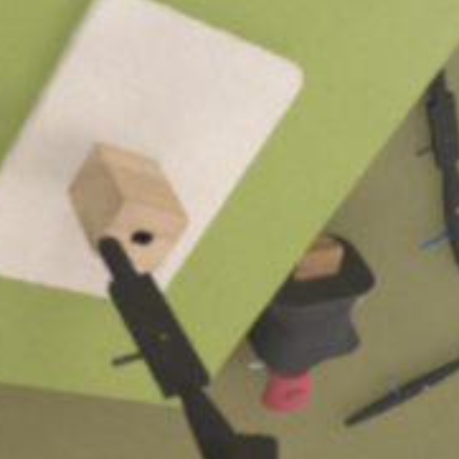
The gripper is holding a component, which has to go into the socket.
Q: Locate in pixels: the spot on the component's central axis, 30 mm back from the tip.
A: (192, 395)
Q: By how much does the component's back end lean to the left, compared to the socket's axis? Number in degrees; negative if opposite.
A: -4
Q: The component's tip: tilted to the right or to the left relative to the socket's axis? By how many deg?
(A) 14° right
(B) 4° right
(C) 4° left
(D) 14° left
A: C
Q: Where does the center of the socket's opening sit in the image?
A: (142, 237)
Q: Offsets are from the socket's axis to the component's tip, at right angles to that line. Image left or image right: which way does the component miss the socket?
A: Image left
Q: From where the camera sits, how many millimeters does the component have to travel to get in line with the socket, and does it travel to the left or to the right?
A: 5 mm, to the right
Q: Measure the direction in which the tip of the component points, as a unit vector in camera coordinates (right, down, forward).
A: [-0.46, -0.66, 0.60]
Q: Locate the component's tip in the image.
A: (105, 240)
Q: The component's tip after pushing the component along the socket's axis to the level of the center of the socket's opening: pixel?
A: (103, 236)
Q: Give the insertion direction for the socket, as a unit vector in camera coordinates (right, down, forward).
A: [-0.37, -0.62, 0.69]
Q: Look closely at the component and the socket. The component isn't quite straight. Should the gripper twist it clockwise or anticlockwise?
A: clockwise
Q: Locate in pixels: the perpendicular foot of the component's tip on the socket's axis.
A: (144, 241)
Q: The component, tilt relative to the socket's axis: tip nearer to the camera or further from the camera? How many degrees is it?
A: Nearer, 7°
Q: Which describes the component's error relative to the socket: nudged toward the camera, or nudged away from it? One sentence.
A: It's nudged toward the camera.
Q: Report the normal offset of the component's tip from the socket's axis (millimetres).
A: 6 mm
